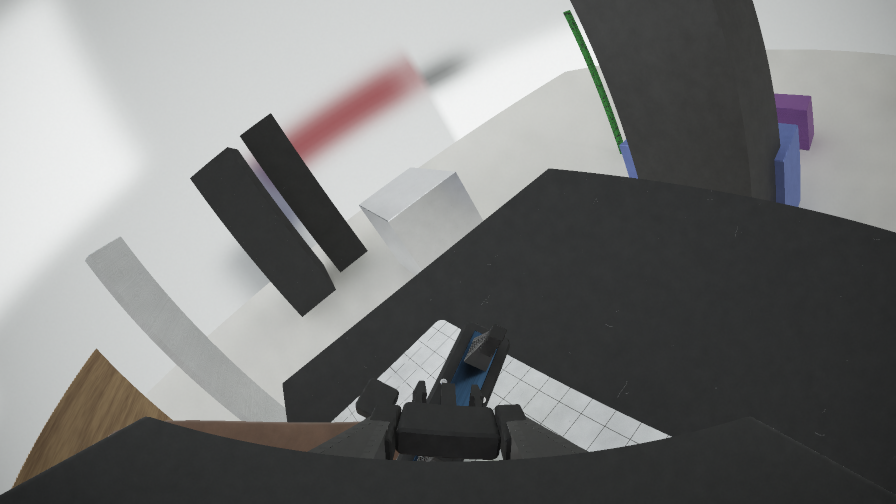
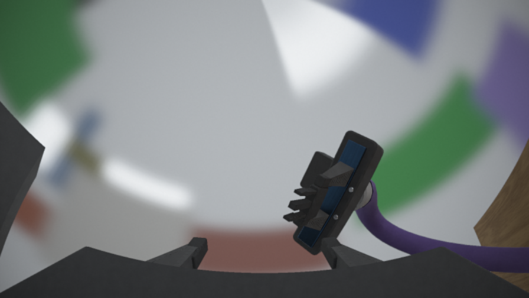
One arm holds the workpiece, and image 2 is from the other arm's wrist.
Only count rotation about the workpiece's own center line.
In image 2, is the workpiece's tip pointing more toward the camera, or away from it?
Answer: toward
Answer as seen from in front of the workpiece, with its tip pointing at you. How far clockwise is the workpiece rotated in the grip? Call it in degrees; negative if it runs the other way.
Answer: -5
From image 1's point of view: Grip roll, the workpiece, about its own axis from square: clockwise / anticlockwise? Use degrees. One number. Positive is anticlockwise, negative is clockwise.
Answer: -5
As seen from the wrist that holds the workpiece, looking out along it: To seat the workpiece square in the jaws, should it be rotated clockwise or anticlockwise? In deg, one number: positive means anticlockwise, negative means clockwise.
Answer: 5
